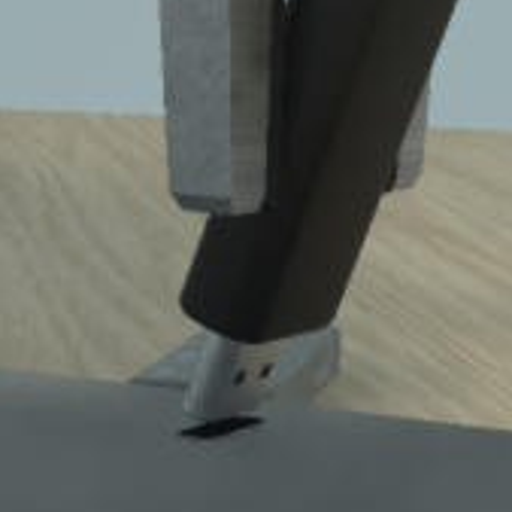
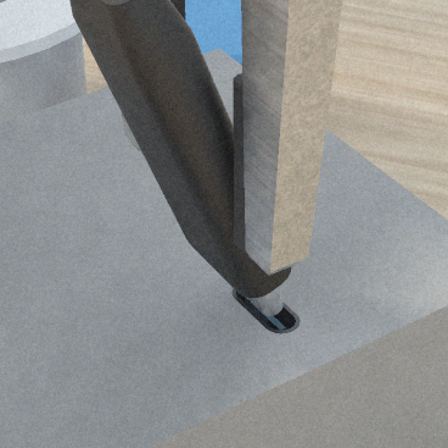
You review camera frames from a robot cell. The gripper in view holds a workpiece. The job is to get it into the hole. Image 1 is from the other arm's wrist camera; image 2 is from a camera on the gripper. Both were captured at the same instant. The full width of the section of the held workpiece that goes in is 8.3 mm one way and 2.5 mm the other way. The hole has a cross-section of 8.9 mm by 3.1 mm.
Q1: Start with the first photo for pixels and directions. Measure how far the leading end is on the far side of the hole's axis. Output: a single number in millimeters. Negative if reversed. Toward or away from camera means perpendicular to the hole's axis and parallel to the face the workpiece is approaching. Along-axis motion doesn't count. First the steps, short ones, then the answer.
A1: The first photo: leading end at [221, 409], hole at [222, 427]
The second photo: leading end at [257, 293], hole at [265, 306]
Let g be the gap along the axis, d the offset away from the first photo's camera, and s the offset to the right in the first photo
s ≈ -0.1 mm
In the first photo it looks 1.2 mm out along the axis: 0.98 g + 0.19 d = 1.2
In the second photo it looks -0.9 mm across the axis (right is positive): 0.89 d - 0.46 s = -0.9
Solving: g = 1.4 mm, d = -1.1 mm
So: -1.1
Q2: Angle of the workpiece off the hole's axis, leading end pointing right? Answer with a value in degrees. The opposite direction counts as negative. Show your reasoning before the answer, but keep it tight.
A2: Leading end at [221, 409]
20 mm back along its center line: [323, 137]
If it were straight, that would be at [226, 109]
The difference has a component of 96.3 px right
At about 15.42 px/mm, that's 96.3 / 15.42 = 6.2 mm
Its tail end leans asin(6.2 / 20) = 18° that way, so its leading end points left
So: -18
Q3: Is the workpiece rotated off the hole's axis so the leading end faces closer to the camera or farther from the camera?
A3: farther
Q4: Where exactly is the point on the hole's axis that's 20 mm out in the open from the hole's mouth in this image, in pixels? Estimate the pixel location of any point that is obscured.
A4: [227, 130]
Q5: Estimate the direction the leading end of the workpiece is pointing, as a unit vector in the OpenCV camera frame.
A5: [-0.39, 0.86, 0.33]
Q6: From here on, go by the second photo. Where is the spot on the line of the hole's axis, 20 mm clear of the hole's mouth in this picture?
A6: [267, 151]
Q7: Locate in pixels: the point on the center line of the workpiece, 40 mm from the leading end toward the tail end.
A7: [127, 15]
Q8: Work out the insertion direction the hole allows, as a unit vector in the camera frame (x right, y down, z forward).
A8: [0.02, 0.75, 0.66]
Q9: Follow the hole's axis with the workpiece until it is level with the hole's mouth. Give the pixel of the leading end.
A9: [257, 303]
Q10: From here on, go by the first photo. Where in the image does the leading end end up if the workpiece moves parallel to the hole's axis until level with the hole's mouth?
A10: [220, 430]
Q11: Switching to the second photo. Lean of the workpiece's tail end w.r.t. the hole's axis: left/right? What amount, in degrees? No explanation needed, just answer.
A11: left, 17 deg
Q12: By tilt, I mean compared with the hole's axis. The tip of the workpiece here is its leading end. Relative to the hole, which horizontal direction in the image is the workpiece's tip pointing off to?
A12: Right
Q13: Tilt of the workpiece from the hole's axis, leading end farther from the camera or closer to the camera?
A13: farther
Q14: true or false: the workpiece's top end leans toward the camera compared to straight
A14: true
